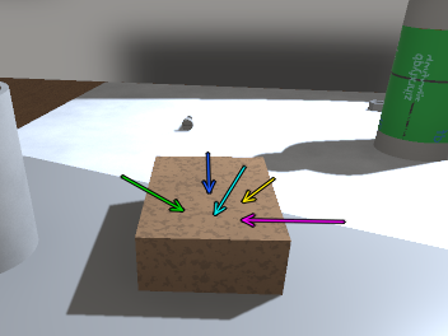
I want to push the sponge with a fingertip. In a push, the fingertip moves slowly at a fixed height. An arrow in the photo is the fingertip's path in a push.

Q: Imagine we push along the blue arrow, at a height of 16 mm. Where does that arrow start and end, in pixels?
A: From (207, 153) to (209, 191)

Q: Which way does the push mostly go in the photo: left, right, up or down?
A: down

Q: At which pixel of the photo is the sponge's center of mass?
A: (209, 214)

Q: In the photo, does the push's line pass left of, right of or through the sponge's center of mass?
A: Through it

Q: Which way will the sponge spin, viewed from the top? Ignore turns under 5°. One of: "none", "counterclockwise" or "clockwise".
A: none
